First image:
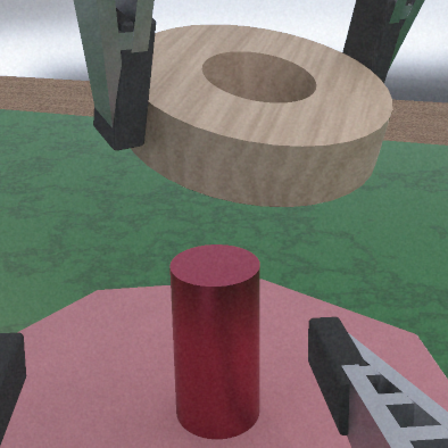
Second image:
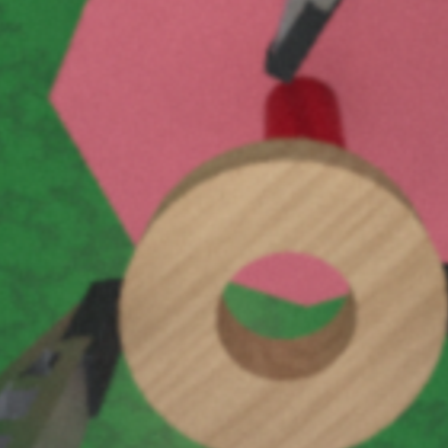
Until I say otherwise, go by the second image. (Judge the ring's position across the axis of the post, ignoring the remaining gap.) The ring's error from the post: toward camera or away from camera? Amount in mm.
Toward camera, 6.7 mm.
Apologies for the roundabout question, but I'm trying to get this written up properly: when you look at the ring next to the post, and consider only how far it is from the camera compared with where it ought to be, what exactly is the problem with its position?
It's too close to the camera
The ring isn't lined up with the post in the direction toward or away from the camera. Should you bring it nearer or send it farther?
Farther
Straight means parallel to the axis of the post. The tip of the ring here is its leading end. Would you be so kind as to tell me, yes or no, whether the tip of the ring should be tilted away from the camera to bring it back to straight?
No
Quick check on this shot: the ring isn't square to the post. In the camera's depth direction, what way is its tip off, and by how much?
Away from the camera, 16°
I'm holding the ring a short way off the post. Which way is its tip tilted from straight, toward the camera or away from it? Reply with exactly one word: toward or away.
away
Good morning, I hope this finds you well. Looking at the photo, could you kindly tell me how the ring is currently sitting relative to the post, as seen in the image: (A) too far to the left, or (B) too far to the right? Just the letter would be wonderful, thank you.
A
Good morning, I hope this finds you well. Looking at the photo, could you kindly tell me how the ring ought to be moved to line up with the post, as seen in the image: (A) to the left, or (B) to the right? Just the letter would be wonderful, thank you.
B
